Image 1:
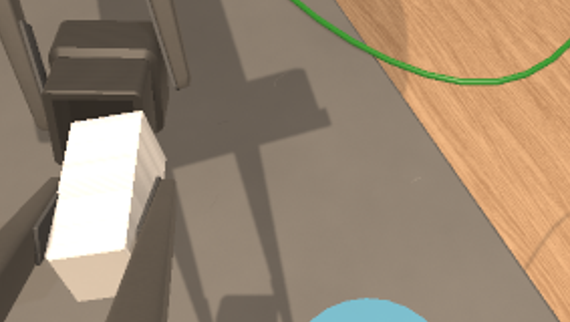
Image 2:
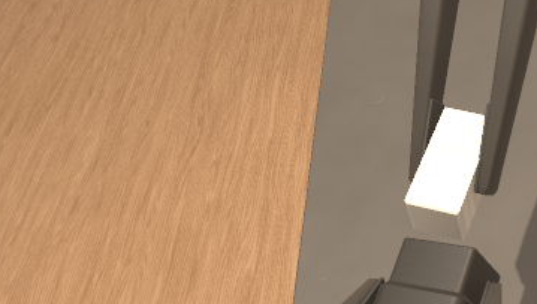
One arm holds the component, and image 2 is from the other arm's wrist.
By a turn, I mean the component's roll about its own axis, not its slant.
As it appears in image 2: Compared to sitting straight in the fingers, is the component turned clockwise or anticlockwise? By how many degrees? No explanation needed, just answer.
clockwise, 13°
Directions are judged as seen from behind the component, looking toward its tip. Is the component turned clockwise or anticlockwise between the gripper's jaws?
anticlockwise
